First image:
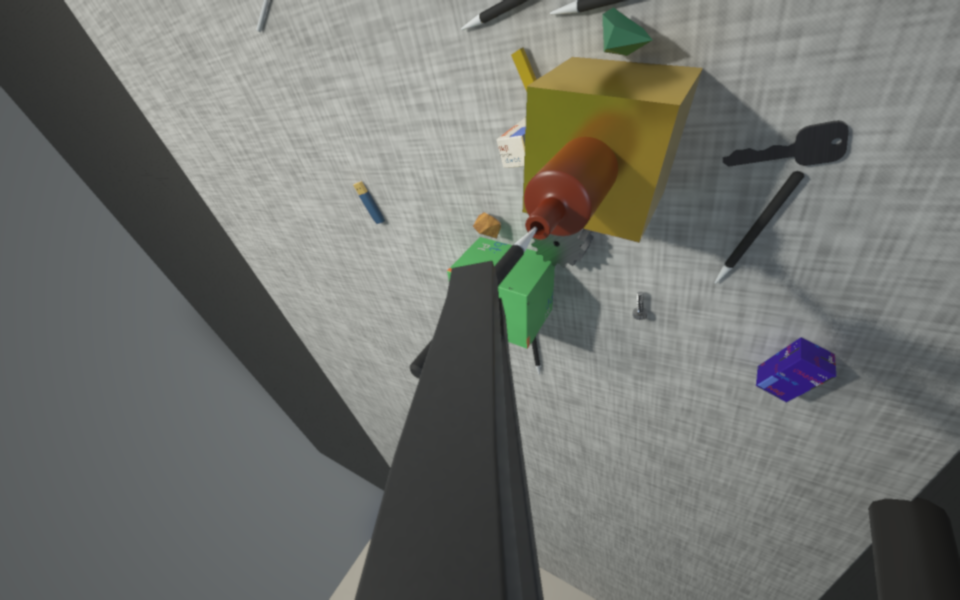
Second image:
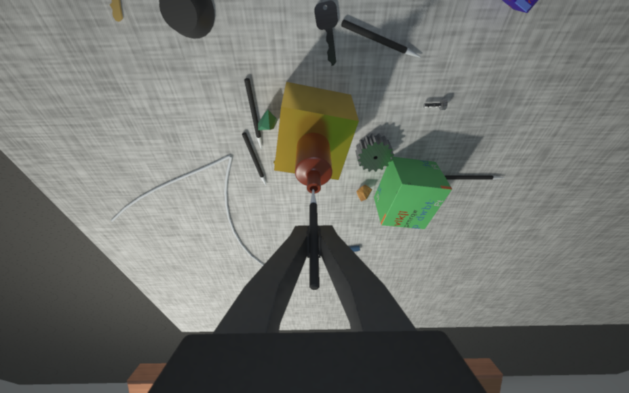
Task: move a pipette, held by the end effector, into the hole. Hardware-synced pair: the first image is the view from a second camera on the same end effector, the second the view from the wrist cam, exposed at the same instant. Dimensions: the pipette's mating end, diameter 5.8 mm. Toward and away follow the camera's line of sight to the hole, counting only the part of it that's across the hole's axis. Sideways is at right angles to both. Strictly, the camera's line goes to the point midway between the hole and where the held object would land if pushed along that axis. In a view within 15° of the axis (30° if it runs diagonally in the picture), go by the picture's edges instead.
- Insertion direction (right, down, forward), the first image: [0.50, -0.62, 0.61]
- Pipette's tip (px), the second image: (313, 190)
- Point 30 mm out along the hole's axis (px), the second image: (314, 214)
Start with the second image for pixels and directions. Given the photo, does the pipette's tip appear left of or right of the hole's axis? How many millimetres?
Left, 0.6 mm
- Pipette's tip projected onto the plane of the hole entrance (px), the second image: (313, 188)
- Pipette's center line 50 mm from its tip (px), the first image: (478, 298)
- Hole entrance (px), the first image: (537, 228)
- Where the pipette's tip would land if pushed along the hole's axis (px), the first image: (536, 227)
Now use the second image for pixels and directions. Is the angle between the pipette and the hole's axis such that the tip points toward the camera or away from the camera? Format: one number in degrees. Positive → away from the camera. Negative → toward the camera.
0.0
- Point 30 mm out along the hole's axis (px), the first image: (506, 266)
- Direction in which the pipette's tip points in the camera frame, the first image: [0.50, -0.62, 0.61]
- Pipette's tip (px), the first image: (535, 228)
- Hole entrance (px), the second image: (313, 188)
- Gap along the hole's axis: 1.6 mm
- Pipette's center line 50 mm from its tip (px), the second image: (313, 237)
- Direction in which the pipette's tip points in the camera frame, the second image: [-0.01, -0.68, 0.73]
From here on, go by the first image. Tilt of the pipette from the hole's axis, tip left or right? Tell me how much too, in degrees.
Left, 0.1°
